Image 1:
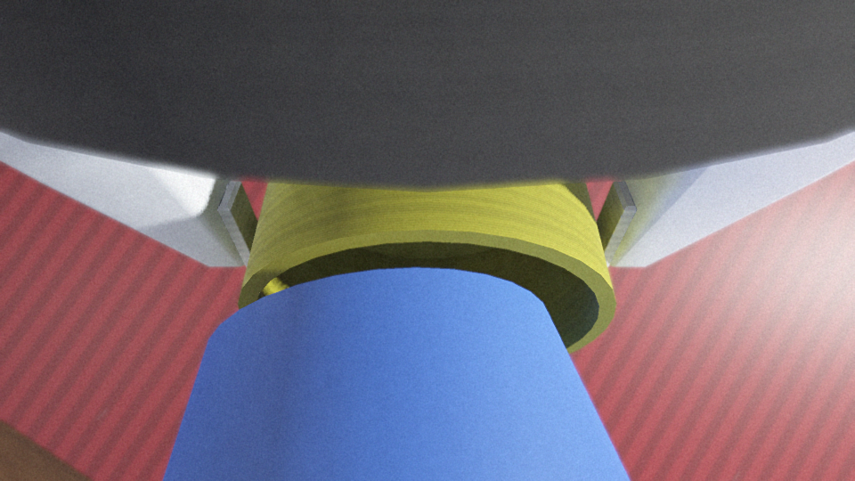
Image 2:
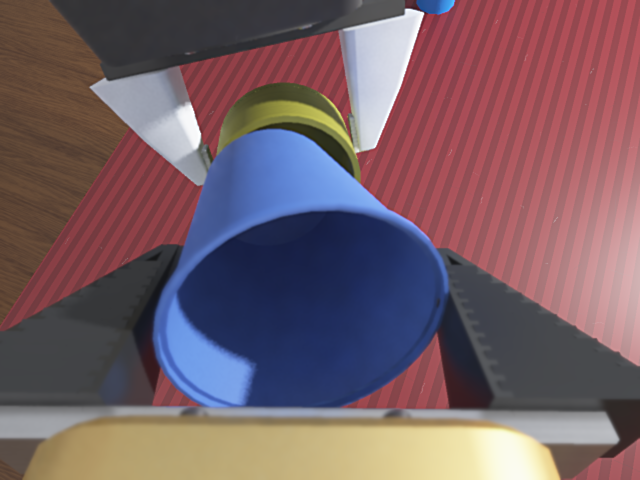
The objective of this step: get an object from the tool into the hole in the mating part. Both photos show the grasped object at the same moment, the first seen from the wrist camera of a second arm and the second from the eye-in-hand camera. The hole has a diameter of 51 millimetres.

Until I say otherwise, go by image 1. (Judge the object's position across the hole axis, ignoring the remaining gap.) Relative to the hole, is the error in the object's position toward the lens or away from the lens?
Toward the lens
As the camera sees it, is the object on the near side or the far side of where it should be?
the near side
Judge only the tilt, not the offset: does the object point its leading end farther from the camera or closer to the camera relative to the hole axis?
farther
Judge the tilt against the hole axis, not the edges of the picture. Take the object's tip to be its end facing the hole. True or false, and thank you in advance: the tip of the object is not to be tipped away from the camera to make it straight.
True
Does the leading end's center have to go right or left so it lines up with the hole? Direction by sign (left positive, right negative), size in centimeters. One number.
-0.60
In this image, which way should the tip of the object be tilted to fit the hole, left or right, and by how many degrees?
Right, 7 degrees
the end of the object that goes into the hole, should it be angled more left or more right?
right
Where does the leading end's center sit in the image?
(386, 356)
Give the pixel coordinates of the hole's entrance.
(427, 329)
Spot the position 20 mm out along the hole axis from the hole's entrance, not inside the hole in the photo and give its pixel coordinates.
(427, 475)
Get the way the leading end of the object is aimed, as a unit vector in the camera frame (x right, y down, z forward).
[-0.13, -0.80, 0.58]
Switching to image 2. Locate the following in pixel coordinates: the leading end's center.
(272, 192)
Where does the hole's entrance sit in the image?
(288, 185)
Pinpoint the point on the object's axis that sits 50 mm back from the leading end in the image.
(296, 280)
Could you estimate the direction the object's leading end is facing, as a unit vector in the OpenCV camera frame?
[-0.22, -0.57, 0.79]
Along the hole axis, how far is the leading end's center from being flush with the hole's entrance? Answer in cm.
0.47 cm
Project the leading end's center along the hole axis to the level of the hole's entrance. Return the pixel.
(271, 186)
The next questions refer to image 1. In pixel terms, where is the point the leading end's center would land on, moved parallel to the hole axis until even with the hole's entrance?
(387, 325)
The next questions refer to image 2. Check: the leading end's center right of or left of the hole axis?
left
